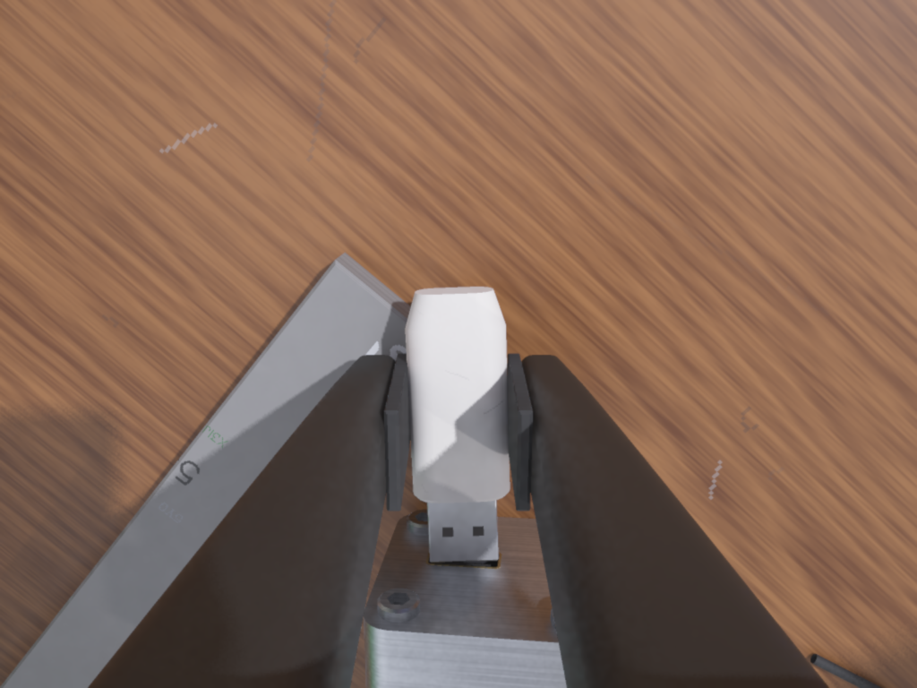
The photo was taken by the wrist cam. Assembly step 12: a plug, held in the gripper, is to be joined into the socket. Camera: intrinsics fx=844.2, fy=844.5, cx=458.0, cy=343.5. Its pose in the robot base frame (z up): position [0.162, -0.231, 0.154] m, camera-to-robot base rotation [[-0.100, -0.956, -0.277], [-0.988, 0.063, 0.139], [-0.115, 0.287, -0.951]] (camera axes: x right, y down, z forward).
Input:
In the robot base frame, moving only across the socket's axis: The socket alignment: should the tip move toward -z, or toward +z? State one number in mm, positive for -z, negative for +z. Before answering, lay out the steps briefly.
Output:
Move to the right ≈ 0.0 mm, along [-0.10, -0.99, -0.11]
Move further from the camera ≈ 0.1 mm, along [0.01, 0.11, -0.99]
z: 0.0 × -0.11 + 0.1 × -0.99 = -0.1 mm
Answer: 0.1

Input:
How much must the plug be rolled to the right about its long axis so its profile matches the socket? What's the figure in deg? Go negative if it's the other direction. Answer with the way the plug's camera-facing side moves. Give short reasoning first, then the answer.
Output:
Across its tip, its midline runs from (430,557) to (498,554)
Matched to the socket, that would run from (430,555) to (497,556)
So it's rolled about 7° to the right
Answer: -7

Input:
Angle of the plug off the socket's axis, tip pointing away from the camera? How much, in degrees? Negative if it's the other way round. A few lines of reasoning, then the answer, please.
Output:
If it were straight, the plug would be seen about 59° from end-on
It's seen about 64° from end-on
Its back end leans 64 - 59 = 5° further from the camera, so its tip points nearer to the camera
Answer: -5

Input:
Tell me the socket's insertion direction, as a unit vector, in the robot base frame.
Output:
[-0.99, 0.10, 0.00]

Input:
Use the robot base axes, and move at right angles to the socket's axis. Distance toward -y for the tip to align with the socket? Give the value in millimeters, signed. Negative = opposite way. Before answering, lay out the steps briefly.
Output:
Move to the right ≈ 0.0 mm, along [-0.10, -0.99, -0.11]
Move further from the camera ≈ 0.1 mm, along [0.01, 0.11, -0.99]
y: 0.0 × -0.99 + 0.1 × 0.11 = 0.0 mm
Answer: 0.0

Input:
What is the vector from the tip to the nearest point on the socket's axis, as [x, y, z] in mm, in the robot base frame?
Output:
[0.0, 0.0, -0.1]
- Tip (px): (464,556)
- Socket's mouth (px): (464,558)
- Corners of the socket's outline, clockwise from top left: (431,549), (499,553), (497,567), (427,563)
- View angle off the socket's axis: 59°
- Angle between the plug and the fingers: 95°
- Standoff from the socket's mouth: 0.5 mm
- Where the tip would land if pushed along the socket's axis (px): (464,558)
